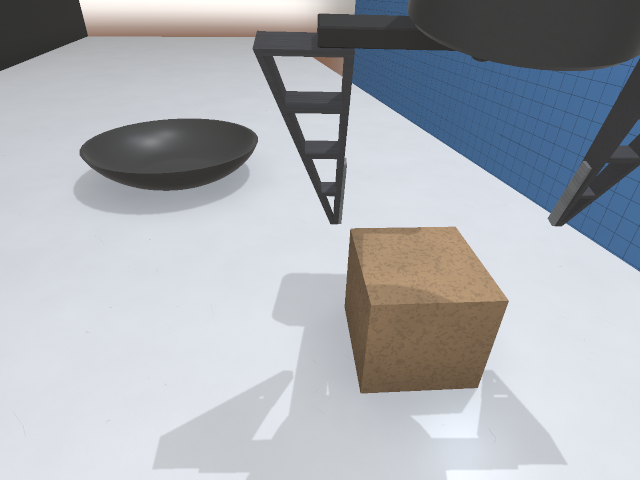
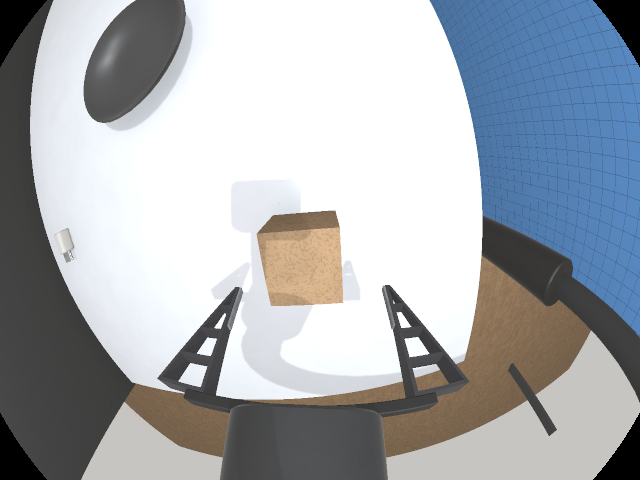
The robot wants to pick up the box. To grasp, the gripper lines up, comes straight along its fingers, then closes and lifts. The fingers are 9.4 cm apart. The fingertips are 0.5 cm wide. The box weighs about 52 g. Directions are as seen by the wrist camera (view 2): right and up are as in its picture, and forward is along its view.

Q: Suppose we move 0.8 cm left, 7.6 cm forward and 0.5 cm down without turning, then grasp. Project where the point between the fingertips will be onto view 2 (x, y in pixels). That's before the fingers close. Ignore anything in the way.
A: (306, 278)

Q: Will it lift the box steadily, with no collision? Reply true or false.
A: false
